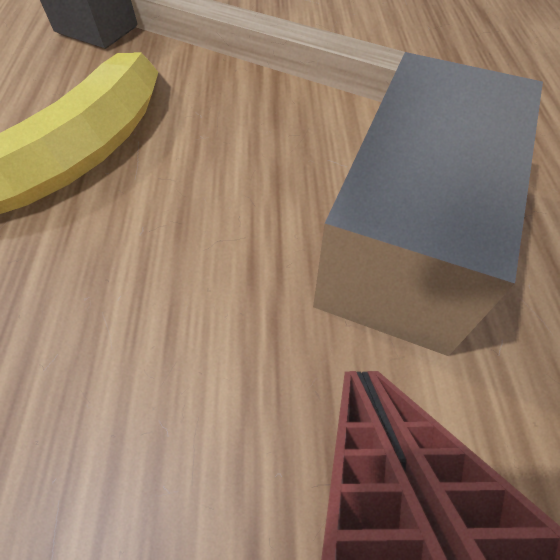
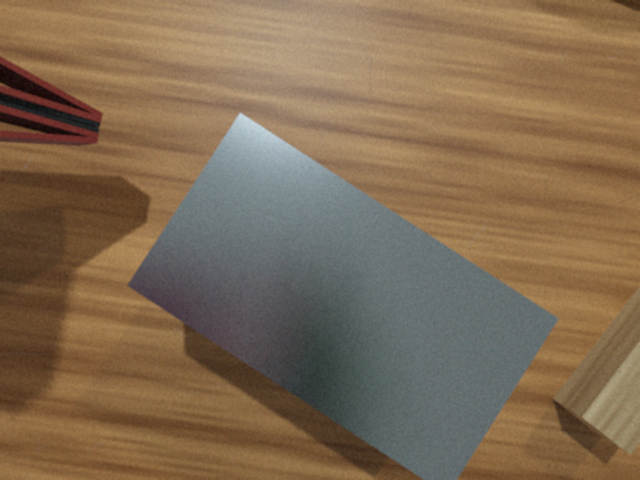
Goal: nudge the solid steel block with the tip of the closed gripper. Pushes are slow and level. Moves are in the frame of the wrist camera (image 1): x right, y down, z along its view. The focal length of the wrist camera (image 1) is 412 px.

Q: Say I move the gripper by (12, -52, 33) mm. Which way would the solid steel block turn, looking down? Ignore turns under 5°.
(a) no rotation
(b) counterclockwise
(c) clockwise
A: c

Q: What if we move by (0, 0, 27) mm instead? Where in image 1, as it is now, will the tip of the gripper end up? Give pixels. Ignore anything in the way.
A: (346, 377)

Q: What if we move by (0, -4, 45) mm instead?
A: (338, 357)

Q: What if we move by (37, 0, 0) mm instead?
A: (484, 397)

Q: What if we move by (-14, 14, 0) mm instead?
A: (315, 445)
